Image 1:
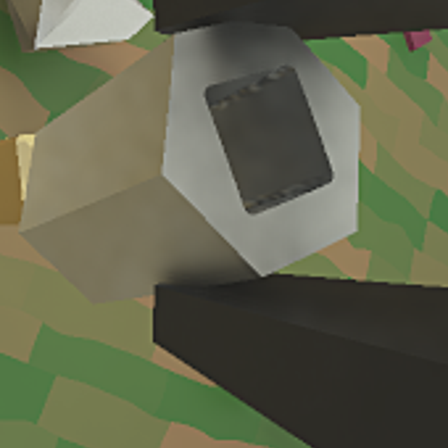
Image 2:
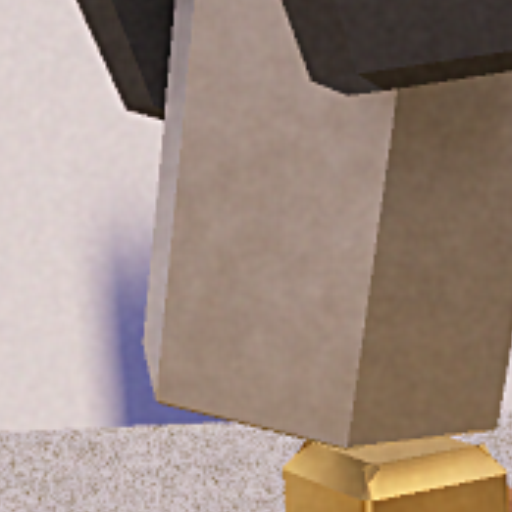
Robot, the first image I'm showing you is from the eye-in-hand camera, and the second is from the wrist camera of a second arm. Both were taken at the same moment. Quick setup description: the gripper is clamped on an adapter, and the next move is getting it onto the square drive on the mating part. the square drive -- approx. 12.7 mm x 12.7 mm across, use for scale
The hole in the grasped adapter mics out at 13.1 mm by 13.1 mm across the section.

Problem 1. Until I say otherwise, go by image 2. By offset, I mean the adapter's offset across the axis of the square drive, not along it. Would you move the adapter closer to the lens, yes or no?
Yes
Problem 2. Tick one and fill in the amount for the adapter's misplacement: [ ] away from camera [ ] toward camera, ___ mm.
Away from camera, 2.2 mm
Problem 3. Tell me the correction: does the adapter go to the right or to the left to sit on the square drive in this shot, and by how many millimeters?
To the right, 5.5 millimeters
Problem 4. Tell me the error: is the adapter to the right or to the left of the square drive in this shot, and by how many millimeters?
To the left, 5.5 millimeters
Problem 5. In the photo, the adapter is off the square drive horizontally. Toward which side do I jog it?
The right side
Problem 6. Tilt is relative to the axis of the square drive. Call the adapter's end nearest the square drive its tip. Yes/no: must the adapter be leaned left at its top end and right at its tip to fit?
yes
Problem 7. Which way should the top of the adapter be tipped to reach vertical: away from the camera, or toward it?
away
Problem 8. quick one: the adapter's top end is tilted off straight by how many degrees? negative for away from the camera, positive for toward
+4°
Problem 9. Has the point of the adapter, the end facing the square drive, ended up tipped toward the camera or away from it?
Away from it
